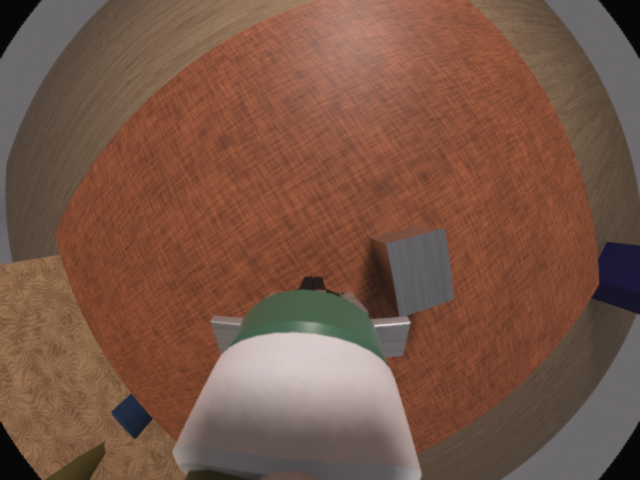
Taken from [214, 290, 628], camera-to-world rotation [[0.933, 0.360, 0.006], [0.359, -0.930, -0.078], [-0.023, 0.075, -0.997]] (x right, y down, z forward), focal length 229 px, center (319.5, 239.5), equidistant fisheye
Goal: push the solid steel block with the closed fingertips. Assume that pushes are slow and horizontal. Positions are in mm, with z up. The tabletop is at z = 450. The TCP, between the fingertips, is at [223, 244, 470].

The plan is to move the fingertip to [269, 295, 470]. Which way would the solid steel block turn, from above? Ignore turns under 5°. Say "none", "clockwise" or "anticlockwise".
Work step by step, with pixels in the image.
The push goes from [313, 288] to [398, 244].
In the image, it goes mostly right.
The center of mass is at [408, 266].
The push's line passes above the center of mass.
Pushing right, above the center of mass, turns it clockwise.
Answer: clockwise

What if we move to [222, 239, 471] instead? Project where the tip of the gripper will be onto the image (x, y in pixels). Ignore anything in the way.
[309, 293]
